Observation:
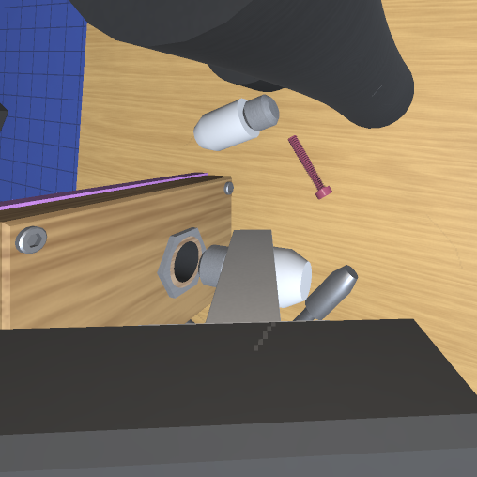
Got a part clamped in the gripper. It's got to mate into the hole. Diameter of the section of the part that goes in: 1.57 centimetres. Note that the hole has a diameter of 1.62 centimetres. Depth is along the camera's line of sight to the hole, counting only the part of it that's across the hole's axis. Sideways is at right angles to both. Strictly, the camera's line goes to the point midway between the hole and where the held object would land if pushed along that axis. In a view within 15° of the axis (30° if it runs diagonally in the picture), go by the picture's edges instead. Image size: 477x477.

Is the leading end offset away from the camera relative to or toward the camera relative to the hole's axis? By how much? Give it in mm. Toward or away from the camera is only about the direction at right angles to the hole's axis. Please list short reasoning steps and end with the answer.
Leading end at (206, 263), hole at (186, 261)
Gap along the axis ≈ 8.7 mm
Pushed straight in, it lands at (188, 260)
Its miss has a component of 1.5 px away from the camera
Scale that way ≈ 1.41 px/mm
Offset = 1.5 / 1.41 = 1.1 mm
Final answer: away, 1.1 mm

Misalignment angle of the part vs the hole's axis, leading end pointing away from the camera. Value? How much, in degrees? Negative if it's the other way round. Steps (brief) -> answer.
If it were straight, the part would be seen about 58° from end-on
It's seen about 58° from end-on
Its back end leans 58 - 58 = 0°
Final answer: 0

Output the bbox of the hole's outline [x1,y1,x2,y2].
[173, 241, 198, 282]

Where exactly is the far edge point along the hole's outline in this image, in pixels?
(197, 263)

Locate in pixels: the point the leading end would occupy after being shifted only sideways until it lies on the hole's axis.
(204, 264)

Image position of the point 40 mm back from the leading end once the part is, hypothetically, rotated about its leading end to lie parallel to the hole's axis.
(298, 280)
